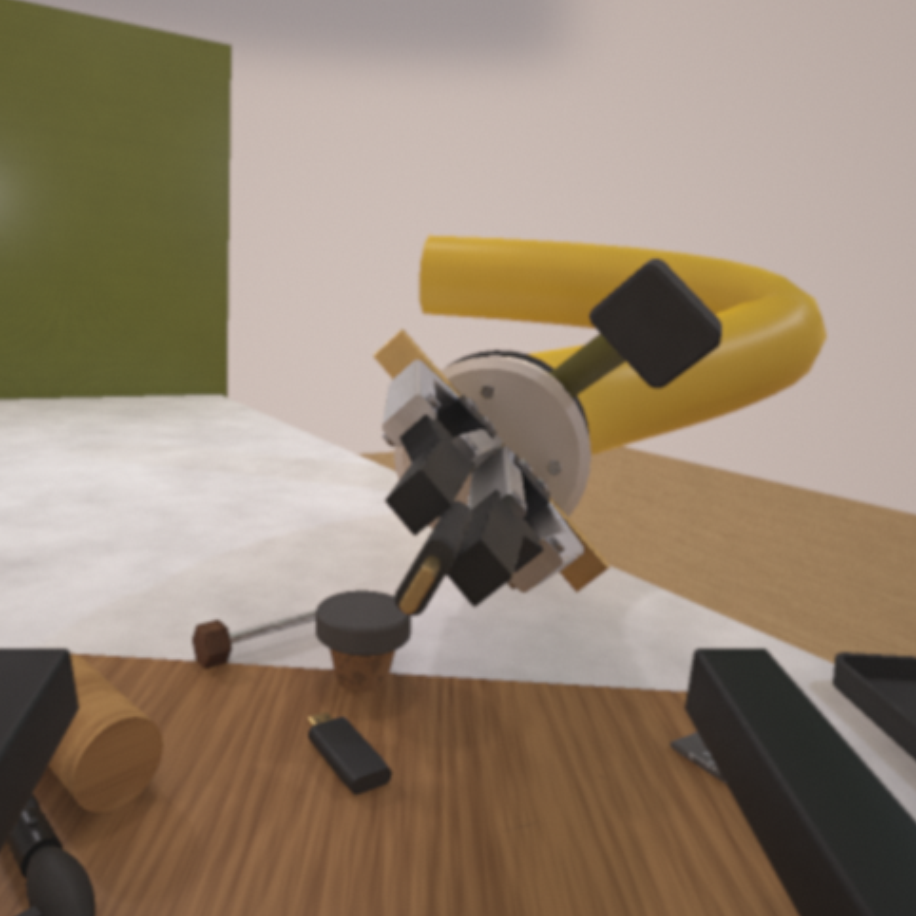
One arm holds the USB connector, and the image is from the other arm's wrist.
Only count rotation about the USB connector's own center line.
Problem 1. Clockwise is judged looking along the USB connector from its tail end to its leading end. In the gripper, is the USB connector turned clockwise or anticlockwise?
clockwise

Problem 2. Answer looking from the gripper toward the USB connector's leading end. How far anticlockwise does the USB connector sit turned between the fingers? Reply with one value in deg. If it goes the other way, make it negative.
-19

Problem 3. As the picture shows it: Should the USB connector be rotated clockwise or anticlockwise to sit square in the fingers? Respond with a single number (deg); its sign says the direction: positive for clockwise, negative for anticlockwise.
+19
